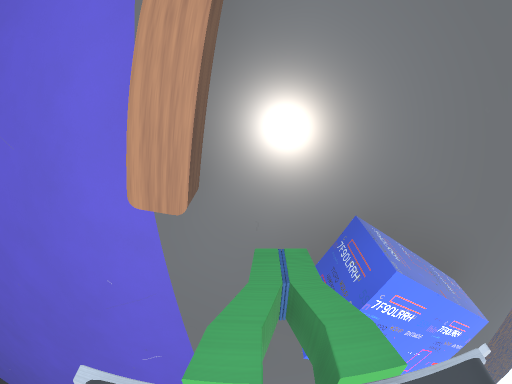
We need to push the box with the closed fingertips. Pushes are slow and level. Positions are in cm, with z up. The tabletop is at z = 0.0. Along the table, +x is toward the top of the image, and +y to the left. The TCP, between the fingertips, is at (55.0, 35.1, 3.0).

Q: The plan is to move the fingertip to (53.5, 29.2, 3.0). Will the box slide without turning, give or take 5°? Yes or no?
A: No

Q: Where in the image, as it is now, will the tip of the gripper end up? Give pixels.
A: (400, 284)

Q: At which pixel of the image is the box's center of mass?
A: (402, 313)

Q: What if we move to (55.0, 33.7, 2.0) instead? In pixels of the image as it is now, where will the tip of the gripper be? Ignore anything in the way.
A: (311, 252)

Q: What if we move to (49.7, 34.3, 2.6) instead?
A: (288, 340)

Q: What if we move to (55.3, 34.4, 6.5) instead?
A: (312, 334)

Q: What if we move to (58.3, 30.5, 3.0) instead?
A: (403, 188)

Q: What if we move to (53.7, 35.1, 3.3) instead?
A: (278, 297)
